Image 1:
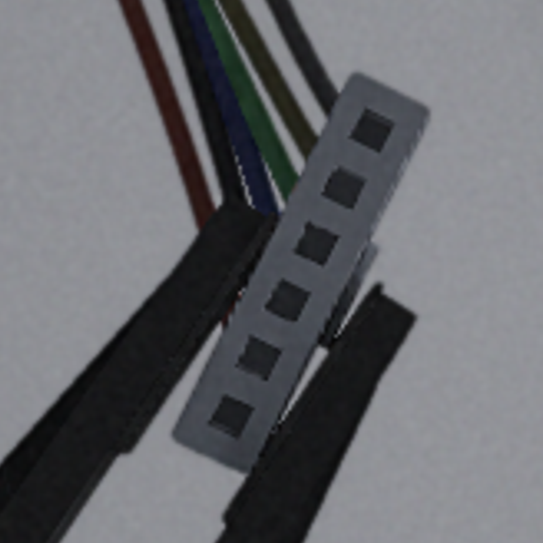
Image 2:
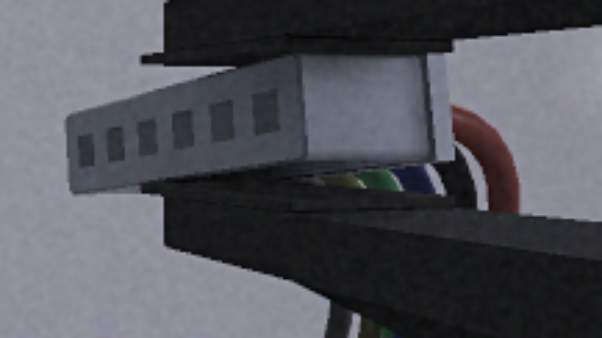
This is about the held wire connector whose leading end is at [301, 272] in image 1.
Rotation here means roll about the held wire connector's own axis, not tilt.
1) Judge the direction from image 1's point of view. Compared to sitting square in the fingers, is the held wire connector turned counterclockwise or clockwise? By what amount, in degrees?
Counterclockwise, 7°
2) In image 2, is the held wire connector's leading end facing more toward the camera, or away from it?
Toward
